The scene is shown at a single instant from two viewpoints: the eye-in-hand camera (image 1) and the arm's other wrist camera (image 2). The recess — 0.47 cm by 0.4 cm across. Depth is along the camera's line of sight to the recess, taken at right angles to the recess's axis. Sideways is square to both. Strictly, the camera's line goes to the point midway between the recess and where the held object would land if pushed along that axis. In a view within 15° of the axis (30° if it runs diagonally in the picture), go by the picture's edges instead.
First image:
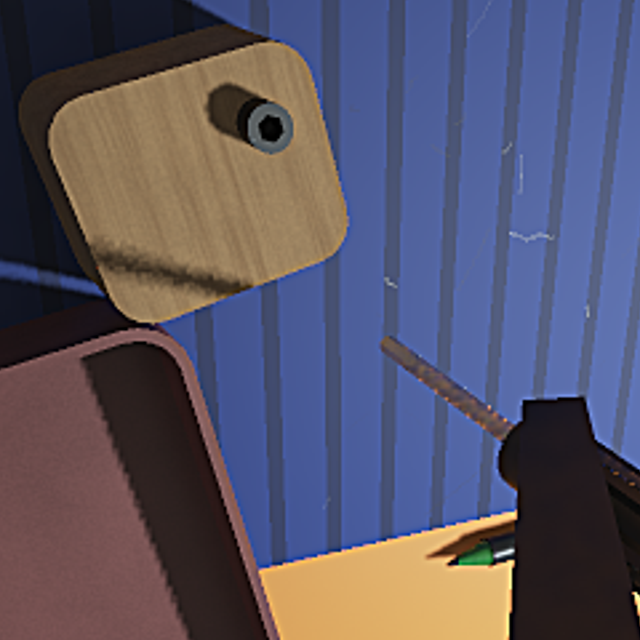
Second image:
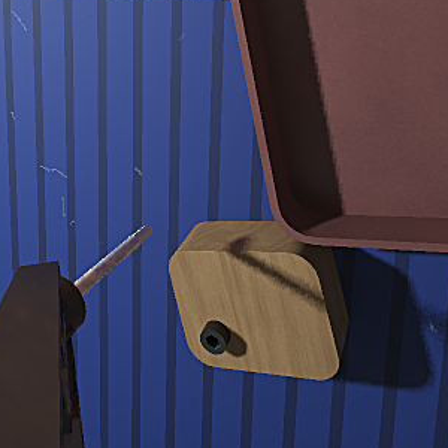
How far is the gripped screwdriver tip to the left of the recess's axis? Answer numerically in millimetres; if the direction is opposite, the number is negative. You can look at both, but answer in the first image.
-15.1
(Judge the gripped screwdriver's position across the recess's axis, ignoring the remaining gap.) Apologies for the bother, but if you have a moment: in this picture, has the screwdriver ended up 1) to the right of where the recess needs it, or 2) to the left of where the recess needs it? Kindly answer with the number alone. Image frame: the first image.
1
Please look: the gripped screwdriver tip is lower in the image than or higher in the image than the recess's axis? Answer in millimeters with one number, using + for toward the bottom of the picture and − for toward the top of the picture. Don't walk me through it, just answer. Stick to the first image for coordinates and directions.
41.8
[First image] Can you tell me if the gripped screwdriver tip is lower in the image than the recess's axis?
yes
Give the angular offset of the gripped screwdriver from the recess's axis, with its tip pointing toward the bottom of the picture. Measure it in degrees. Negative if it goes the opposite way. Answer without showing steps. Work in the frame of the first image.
-3
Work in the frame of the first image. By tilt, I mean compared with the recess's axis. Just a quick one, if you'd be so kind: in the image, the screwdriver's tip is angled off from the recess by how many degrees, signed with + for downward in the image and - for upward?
-3°
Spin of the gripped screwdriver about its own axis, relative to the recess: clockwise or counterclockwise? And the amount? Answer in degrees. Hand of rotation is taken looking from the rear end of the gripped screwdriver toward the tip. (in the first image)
Can't tell exactly from this view: probably between 29° clockwise and 1° counterclockwise. I'd look again from closer, or from another side.
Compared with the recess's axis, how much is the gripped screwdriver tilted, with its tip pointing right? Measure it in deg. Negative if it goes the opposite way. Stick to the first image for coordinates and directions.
-3
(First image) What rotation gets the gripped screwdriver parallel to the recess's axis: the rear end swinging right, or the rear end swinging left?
left
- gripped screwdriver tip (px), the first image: [386, 343]
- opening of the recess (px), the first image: [270, 128]
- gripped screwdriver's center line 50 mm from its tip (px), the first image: [529, 449]
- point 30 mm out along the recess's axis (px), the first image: [340, 164]
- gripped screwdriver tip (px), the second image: [148, 229]
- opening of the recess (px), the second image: [212, 342]
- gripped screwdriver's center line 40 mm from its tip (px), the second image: [83, 284]
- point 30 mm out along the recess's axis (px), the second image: [181, 401]
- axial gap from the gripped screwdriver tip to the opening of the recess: 9.7 mm
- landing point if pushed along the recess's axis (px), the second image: [159, 217]
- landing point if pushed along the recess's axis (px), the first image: [365, 328]
